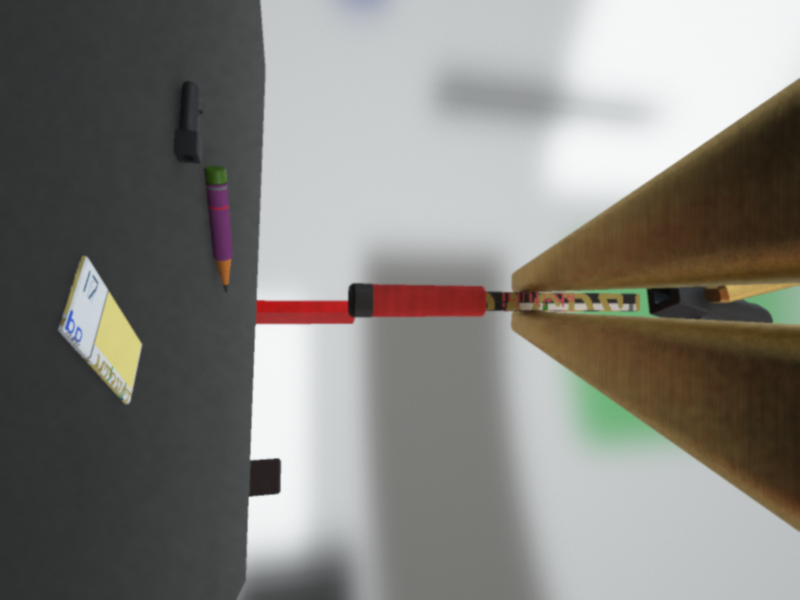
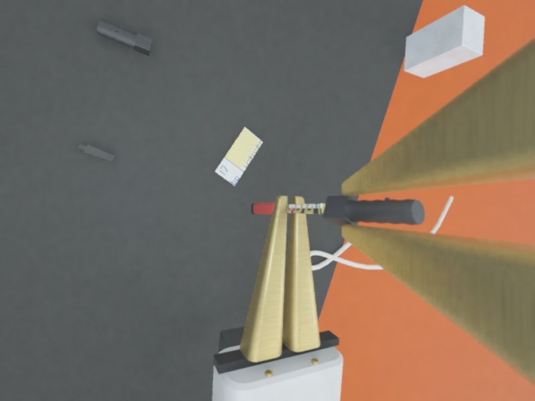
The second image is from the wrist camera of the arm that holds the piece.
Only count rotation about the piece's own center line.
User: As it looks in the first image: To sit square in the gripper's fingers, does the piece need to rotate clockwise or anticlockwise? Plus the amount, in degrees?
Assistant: clockwise, 22.0 degrees
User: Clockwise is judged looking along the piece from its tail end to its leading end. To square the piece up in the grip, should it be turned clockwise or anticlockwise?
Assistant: anticlockwise
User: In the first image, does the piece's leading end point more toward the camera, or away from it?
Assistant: toward
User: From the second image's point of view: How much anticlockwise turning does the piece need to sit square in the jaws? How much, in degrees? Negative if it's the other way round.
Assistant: 22.0
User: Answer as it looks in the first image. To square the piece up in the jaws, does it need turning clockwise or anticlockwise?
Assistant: clockwise
